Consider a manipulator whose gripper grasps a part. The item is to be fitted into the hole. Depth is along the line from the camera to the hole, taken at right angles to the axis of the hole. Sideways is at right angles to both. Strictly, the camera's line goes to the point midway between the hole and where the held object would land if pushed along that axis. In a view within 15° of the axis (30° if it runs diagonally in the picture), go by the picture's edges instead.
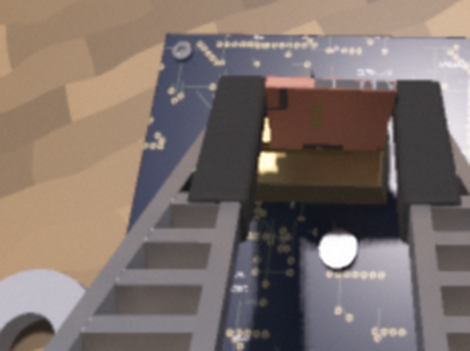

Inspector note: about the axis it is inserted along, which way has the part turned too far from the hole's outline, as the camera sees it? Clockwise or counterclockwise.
counterclockwise
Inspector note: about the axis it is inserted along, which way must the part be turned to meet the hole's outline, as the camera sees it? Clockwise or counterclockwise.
clockwise
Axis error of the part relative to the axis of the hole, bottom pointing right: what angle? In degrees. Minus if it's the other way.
-9
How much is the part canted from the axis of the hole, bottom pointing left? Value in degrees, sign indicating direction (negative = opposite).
+9
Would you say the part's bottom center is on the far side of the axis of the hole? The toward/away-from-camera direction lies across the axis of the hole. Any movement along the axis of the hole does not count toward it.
no
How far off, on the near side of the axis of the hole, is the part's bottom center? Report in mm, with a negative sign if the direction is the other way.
+3.8
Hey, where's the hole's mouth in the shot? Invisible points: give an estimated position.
(295, 147)
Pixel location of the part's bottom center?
(326, 144)
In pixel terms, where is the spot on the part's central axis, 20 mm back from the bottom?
(329, 108)
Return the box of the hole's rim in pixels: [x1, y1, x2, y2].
[238, 139, 353, 155]
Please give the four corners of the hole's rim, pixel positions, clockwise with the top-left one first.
(240, 139), (353, 142), (352, 155), (238, 152)
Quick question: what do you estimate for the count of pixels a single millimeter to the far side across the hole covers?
4.4
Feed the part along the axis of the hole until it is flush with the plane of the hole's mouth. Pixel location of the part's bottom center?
(328, 150)
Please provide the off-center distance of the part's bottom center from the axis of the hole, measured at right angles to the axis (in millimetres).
7.2 mm
